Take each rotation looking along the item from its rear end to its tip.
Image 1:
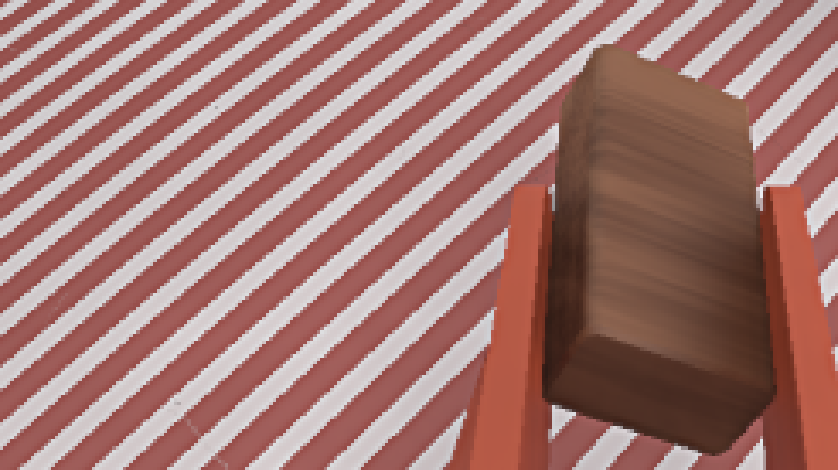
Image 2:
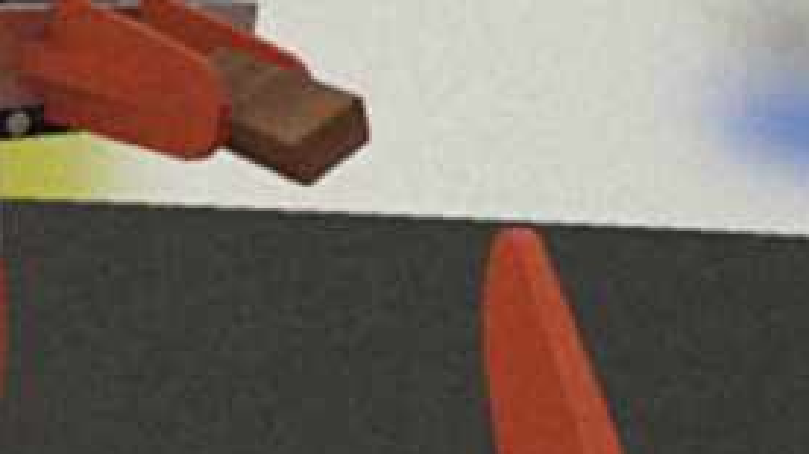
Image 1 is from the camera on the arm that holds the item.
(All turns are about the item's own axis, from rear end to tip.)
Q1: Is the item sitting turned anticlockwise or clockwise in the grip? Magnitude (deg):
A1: Clockwise, 27 degrees
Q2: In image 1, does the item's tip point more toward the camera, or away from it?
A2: Away
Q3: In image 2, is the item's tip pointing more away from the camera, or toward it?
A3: Toward
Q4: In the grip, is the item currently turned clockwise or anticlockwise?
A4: Clockwise
